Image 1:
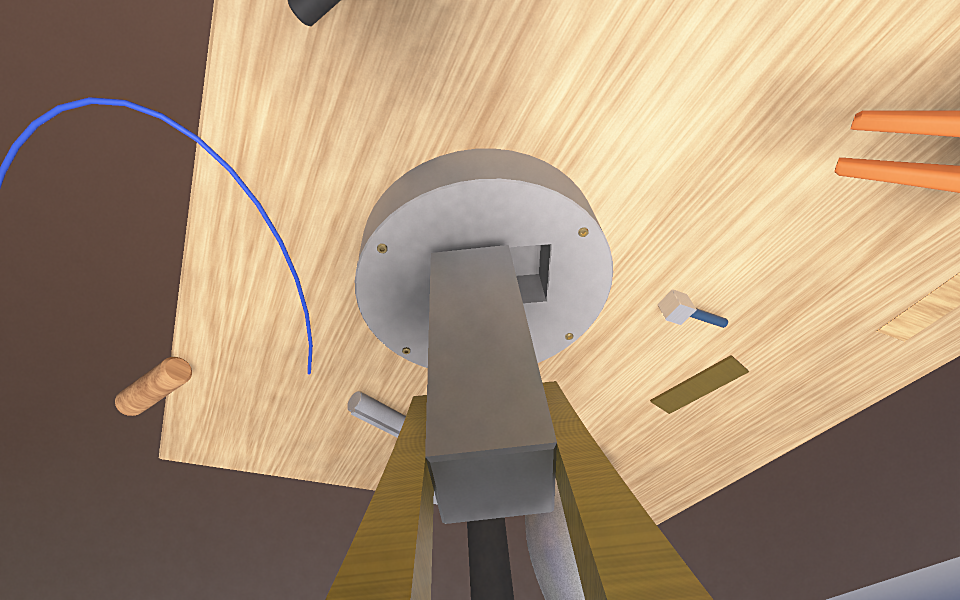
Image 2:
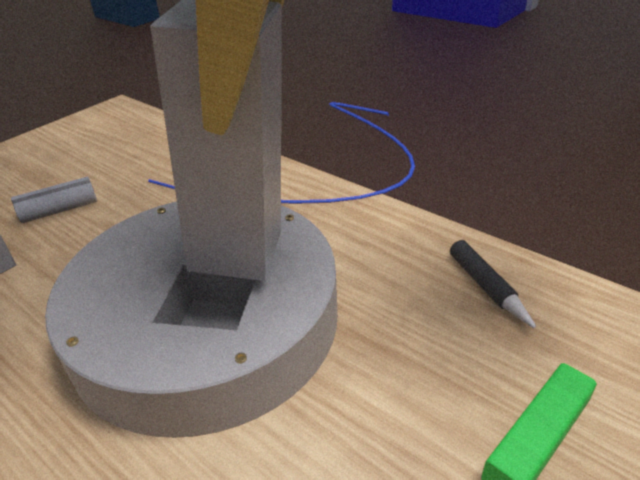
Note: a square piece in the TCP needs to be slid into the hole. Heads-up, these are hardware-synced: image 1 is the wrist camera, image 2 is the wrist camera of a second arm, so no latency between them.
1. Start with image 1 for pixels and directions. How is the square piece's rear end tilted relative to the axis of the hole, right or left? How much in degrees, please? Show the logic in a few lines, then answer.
Tip at [472, 279]
50 mm back along its center line: [480, 347]
If it were straight, that would be at [480, 355]
The difference has a component of 1.2 px right
At about 2.39 px/mm, that's 1.2 / 2.39 = 0.5 mm
Its rear end leans asin(0.5 / 50) = 1° that way, so its tip points left
Answer: right, 1°
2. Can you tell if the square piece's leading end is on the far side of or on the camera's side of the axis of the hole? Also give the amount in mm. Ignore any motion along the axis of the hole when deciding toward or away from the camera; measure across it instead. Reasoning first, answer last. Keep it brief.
Image 1: tip at [472, 279], hole at [511, 278]
Image 2: tip at [236, 252], hole at [207, 294]
Let g be the gap along the axis, d the offset away from image 1's camera, and s the offset to the right in image 1
s ≈ -20.0 mm
In image 1 it looks -3.2 mm out along the axis: 0.65 g + 0.76 d + 0.05 s = -3.2
In image 2 it looks 18.2 mm across the axis (right is positive): -0.92 d - 0.39 s = 18.2
Solving: g = 9.8 mm, d = -11.3 mm
Answer: camera's side, 11.3 mm
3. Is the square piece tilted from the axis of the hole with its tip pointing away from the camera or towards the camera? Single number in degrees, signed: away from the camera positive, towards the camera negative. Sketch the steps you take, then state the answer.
If it were straight, the square piece would be seen about 40° from end-on
It's seen about 34° from end-on
Its rear end leans 40 - 34 = 6° towards the camera, so its tip points away from the camera
Answer: 6
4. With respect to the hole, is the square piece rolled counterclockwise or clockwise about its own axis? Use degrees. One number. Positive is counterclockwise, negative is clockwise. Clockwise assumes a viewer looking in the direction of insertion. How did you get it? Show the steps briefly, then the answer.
Across its tip, its midline runs from [438, 283] to [507, 275]
Matched to the hole, that would run from [438, 282] to [507, 276]
So it's rolled about 1° counterclockwise
Answer: 1
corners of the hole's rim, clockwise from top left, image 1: [472, 251], [551, 244], [546, 302], [476, 308]
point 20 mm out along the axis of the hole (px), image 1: [516, 303]
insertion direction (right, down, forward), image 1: [-0.08, -0.68, 0.73]
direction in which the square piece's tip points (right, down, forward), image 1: [-0.07, -0.60, 0.80]
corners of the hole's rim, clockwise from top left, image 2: [183, 264], [258, 269], [236, 329], [151, 321]
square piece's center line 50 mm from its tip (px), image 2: [230, 164]
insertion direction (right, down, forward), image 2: [0.05, 0.79, 0.62]
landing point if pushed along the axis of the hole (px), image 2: [239, 267]
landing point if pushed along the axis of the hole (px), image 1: [471, 267]
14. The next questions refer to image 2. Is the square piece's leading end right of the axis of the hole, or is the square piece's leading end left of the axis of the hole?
right
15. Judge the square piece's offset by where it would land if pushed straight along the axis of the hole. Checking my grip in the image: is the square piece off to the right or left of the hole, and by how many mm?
Right, 17.5 mm
